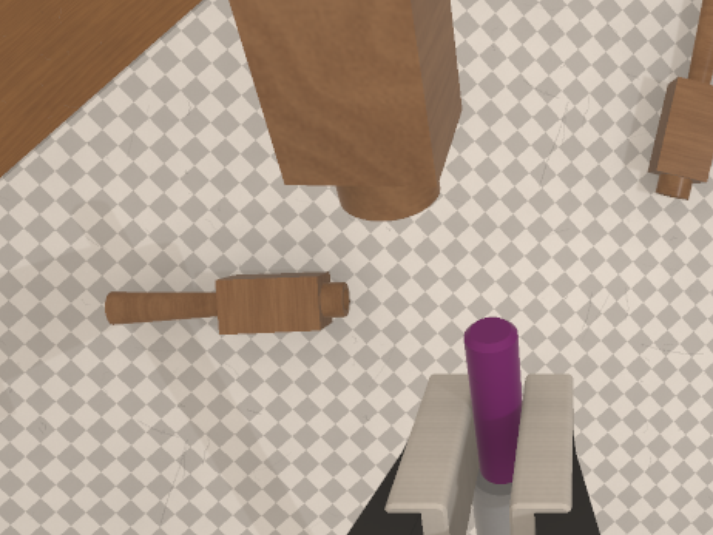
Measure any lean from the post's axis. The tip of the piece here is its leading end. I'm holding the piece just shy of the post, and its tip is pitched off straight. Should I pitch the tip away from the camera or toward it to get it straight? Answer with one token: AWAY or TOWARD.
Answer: TOWARD
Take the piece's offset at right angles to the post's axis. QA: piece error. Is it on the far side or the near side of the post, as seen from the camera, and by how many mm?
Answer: Far side, 10.2 mm
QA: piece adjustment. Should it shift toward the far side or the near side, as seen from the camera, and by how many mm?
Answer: Near side, 10.2 mm
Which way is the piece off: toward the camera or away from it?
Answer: Away from the camera, 10.2 mm.
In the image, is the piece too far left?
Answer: Yes
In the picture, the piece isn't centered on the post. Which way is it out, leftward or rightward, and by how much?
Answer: Leftward, 12.4 mm
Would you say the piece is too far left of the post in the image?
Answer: Yes
